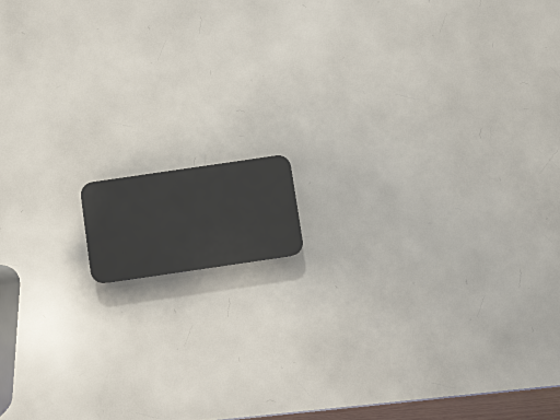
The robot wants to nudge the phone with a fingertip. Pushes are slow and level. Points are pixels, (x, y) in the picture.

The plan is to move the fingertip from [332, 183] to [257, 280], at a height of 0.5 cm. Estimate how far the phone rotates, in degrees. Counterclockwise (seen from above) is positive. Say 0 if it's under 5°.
-31

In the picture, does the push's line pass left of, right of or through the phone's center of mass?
Right of it

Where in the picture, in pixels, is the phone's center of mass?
[191, 219]

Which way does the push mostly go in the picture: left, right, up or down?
down
